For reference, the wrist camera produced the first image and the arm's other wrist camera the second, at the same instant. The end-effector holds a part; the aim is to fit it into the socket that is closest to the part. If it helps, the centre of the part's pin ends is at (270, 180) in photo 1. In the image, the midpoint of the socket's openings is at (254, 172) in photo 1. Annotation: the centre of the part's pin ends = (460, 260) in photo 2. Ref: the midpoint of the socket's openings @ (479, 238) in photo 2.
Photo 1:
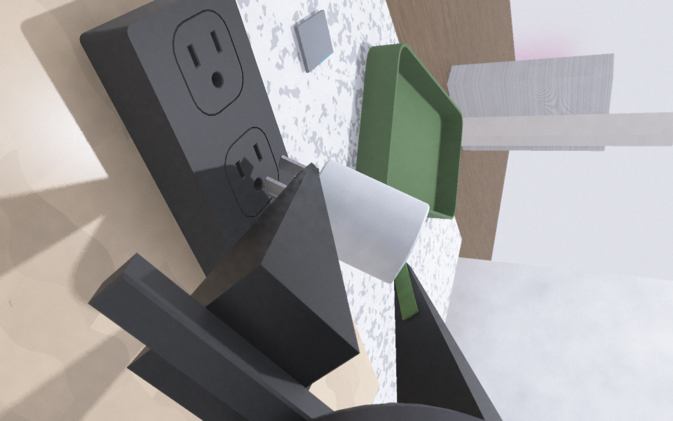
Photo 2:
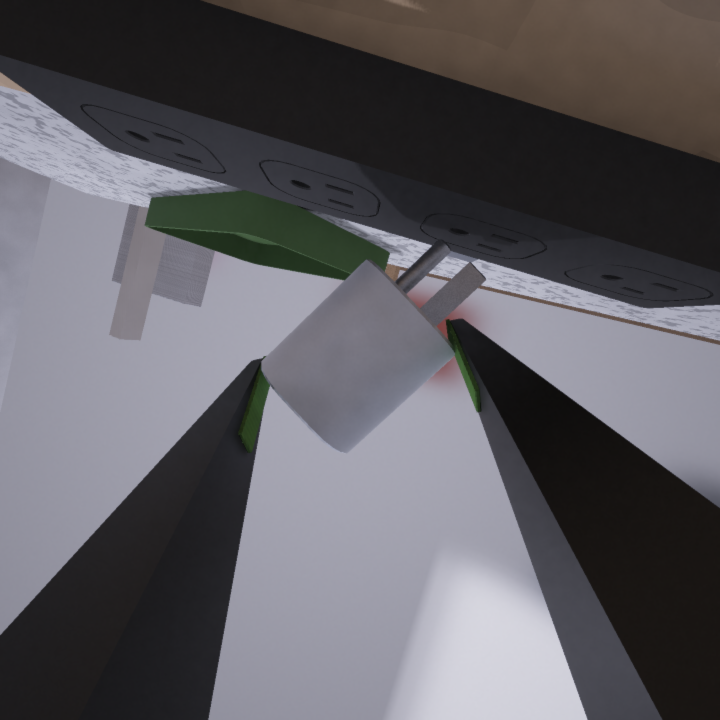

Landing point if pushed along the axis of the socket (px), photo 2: (468, 234)

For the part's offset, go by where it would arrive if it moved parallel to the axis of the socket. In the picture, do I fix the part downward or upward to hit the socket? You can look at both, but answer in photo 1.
Fix it upward in the picture.

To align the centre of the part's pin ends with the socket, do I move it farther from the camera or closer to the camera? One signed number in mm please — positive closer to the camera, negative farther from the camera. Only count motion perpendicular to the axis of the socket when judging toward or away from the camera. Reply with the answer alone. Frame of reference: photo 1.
2

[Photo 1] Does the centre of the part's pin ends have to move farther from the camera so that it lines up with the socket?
No

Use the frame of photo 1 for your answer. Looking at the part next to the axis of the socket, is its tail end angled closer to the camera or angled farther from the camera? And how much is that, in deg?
21° farther

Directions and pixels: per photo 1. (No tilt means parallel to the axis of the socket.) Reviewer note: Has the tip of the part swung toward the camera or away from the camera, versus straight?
The tip has swung 21° toward the camera.

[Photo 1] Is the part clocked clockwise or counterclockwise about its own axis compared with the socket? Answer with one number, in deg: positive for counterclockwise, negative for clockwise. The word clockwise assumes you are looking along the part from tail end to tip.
6
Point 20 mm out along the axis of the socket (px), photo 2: (457, 310)
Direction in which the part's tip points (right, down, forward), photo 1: [-0.90, -0.42, 0.08]
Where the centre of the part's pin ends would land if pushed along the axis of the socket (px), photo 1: (256, 179)

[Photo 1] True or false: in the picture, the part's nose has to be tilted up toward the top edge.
False

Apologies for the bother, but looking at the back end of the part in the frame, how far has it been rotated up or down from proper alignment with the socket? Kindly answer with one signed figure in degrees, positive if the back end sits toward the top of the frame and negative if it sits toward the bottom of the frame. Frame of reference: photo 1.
-23°
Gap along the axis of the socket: 7 mm
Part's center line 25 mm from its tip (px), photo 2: (393, 324)

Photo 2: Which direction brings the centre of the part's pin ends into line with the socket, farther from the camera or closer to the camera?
Farther

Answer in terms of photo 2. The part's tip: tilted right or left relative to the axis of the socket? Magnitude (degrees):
30° right
